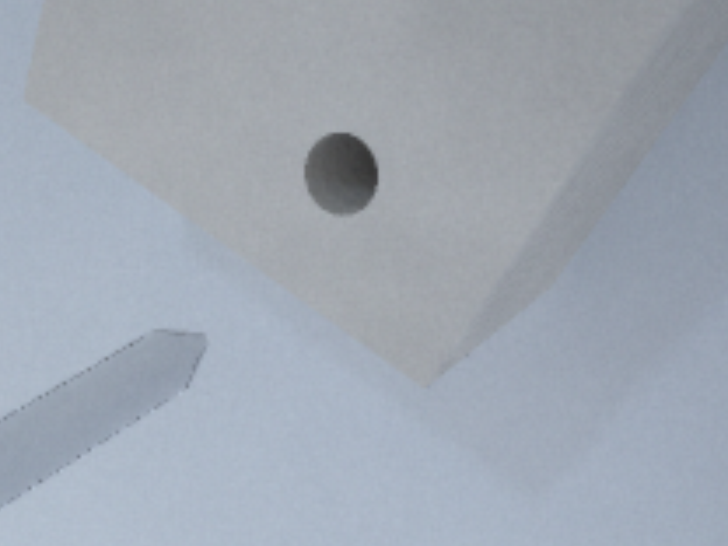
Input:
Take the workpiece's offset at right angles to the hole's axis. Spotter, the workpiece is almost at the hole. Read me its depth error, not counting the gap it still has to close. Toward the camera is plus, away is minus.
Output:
-2.9 mm

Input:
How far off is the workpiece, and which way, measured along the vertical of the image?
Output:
9.6 mm toward the bottom
